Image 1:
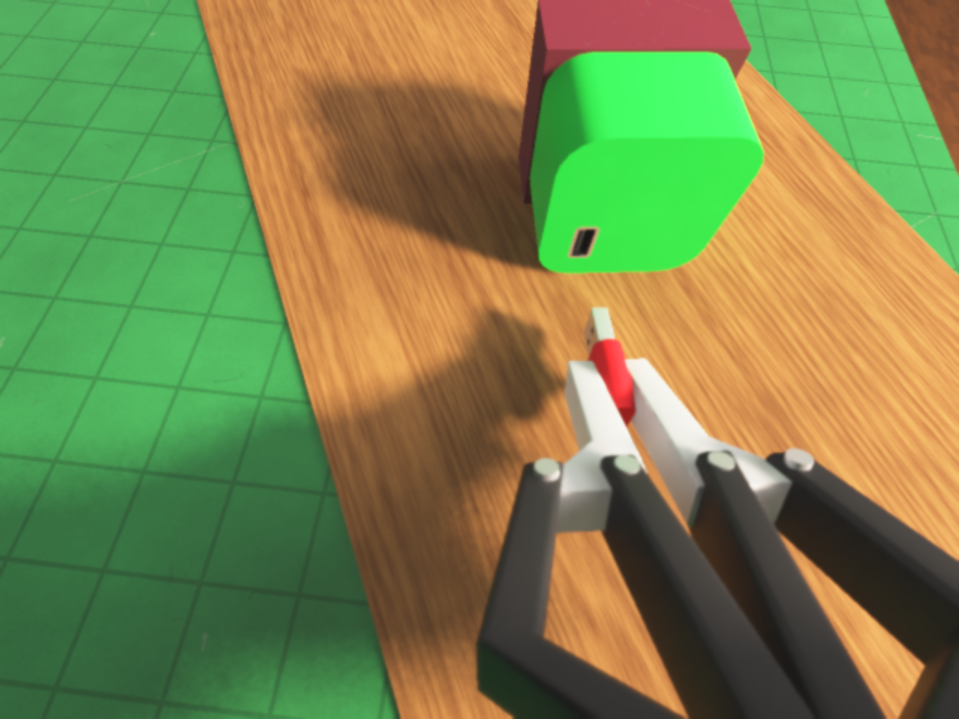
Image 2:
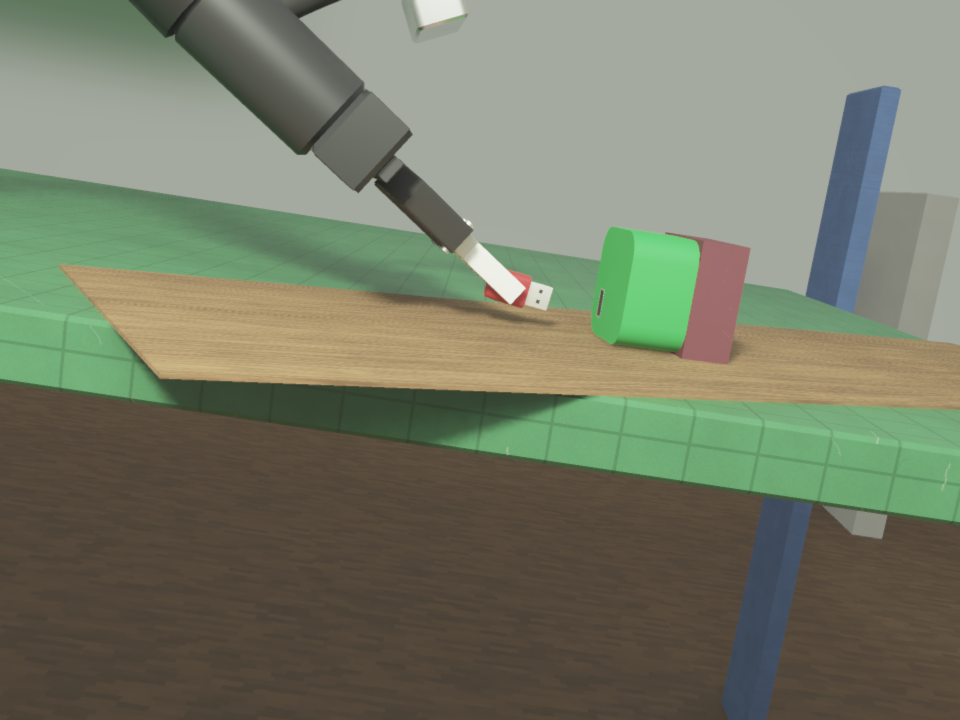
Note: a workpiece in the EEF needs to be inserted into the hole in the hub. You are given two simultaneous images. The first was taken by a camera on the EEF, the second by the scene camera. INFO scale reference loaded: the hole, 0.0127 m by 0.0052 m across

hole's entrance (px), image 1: [583, 243]
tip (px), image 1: [594, 320]
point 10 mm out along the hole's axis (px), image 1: [587, 269]
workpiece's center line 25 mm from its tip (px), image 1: [611, 395]
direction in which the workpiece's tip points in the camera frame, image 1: [-0.05, -0.84, 0.55]
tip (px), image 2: [549, 299]
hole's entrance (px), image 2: [600, 303]
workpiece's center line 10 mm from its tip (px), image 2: [530, 293]
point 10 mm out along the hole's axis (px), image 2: [581, 300]
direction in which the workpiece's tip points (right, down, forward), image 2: [0.95, 0.26, 0.20]
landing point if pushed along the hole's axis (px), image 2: [599, 306]
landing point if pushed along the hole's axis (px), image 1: [582, 246]
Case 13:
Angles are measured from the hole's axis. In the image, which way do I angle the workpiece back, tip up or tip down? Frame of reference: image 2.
Tip up
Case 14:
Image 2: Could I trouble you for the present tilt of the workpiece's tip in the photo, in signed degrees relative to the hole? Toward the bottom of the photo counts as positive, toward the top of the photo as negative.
+8.1°
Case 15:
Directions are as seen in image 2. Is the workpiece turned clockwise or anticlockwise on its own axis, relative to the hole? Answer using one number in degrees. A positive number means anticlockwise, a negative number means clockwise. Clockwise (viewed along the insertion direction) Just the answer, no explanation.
0.3
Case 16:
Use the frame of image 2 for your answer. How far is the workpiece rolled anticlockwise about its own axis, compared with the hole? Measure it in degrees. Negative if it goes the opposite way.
0.3
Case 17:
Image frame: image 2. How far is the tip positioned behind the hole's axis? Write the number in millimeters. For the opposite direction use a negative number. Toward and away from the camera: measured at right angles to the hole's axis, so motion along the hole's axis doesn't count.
0
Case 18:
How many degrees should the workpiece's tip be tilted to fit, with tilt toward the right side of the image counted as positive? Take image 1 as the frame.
2.4°
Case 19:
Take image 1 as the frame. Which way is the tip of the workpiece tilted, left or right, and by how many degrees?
Left, 2.4 degrees
